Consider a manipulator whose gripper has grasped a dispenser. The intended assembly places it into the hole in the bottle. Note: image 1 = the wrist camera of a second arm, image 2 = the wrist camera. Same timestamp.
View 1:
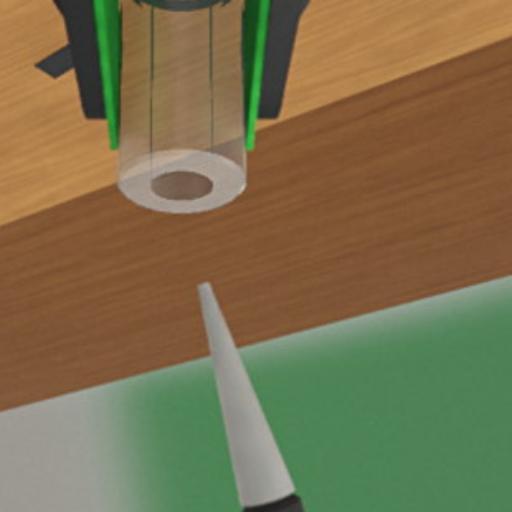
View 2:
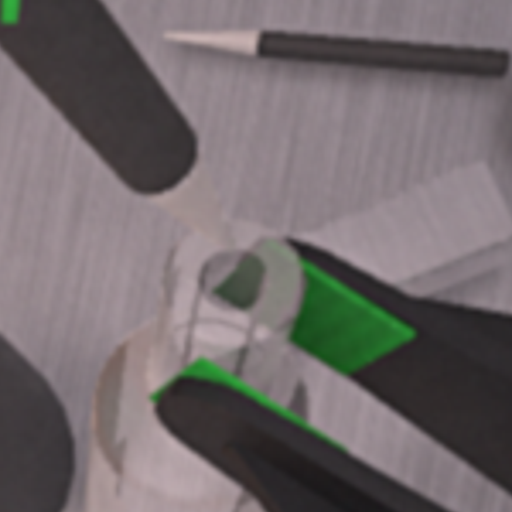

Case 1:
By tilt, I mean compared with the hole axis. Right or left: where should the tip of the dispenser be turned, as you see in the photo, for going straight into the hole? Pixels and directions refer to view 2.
left
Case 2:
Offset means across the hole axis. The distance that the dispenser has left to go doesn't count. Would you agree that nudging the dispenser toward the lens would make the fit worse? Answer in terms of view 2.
Yes
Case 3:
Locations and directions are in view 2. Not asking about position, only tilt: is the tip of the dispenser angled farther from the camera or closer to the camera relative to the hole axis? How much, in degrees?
Farther, 14 deg
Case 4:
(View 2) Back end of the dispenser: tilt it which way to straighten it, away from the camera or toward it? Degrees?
Away from the camera, 14°
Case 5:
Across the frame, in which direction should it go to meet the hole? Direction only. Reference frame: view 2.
right
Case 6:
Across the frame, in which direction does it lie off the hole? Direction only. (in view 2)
left
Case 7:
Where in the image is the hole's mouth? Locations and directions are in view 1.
[181, 186]
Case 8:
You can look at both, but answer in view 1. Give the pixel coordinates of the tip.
[203, 284]
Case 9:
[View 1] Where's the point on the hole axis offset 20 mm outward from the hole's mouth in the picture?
[181, 380]
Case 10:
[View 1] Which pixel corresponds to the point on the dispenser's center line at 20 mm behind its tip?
[261, 477]
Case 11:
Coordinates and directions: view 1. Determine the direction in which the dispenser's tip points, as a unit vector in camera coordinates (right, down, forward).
[-0.29, -0.96, -0.03]
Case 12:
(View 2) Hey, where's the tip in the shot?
[229, 245]
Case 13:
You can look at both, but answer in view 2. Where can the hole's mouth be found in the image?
[233, 280]
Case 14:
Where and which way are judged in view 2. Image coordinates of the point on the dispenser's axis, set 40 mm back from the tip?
[82, 61]
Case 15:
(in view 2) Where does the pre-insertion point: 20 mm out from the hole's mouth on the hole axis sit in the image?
[262, 169]
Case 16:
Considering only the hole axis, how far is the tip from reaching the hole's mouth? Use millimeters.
10 mm
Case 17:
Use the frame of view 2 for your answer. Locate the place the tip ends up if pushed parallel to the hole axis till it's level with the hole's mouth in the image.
[217, 295]
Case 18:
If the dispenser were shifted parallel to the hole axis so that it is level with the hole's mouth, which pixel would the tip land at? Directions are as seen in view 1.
[202, 189]
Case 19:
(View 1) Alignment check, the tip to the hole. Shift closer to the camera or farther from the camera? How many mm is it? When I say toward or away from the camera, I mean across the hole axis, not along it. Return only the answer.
Closer, 1 mm
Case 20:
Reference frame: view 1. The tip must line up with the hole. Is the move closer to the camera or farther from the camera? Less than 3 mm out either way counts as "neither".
neither
